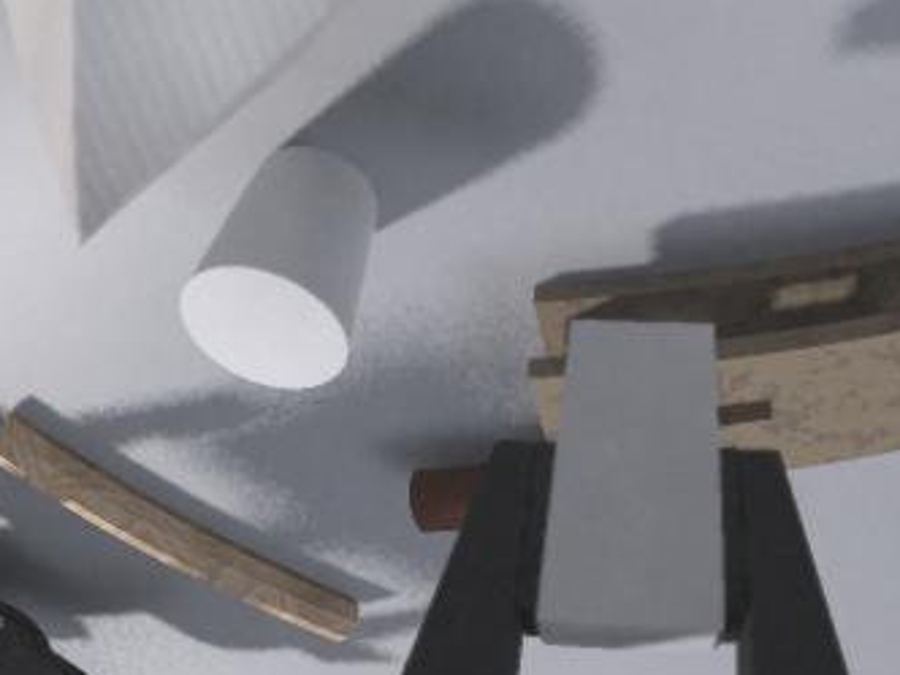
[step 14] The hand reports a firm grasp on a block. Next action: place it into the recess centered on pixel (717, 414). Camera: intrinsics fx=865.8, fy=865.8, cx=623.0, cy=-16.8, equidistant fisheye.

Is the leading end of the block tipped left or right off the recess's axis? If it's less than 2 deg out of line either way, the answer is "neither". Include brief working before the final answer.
Leading end at [642, 334]
30 mm back along its center line: [631, 599]
If it were straight, that would be at [660, 592]
The difference has a component of 30.7 px left
At about 12.45 px/mm, that's 30.7 / 12.45 = 2.5 mm
Its tail end leans asin(2.5 / 30) = 5° that way, so its leading end points right
So: right

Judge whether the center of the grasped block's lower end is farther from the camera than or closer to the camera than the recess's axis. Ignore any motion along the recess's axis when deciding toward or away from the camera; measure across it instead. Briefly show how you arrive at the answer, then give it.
Leading end at [642, 334], recess at [717, 414]
Gap along the axis ≈ 8.9 mm
Pushed straight in, it lands at [638, 276]
Its miss has a component of 144.9 px closer to the camera
Scale that way ≈ 5.28 px/mm
Offset = 144.9 / 5.28 = 27.4 mm
So: closer

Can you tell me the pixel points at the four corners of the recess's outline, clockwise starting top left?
[658, 408], [773, 393], [773, 418], [661, 432]

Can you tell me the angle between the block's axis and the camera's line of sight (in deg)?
50 deg

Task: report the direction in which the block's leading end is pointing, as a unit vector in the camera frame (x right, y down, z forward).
[0.04, -0.45, 0.89]

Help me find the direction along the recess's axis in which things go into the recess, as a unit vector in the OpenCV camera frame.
[-0.03, -0.41, 0.91]

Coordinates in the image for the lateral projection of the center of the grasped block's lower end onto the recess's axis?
[725, 468]
